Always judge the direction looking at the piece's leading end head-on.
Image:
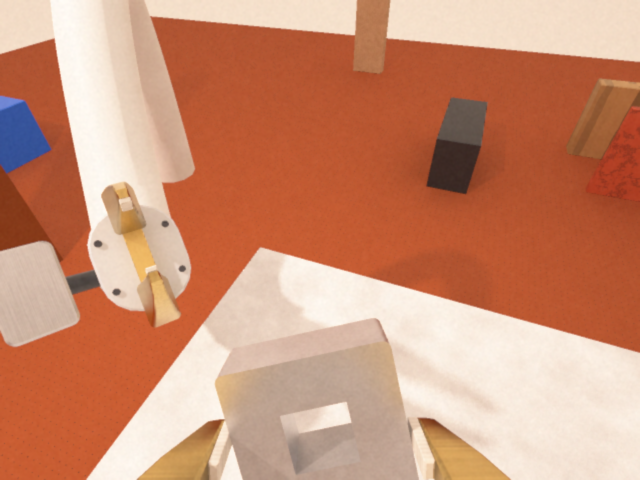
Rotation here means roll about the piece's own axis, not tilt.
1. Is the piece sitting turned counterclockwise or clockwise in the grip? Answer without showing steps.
clockwise

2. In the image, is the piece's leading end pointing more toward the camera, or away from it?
away

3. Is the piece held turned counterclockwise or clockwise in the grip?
clockwise
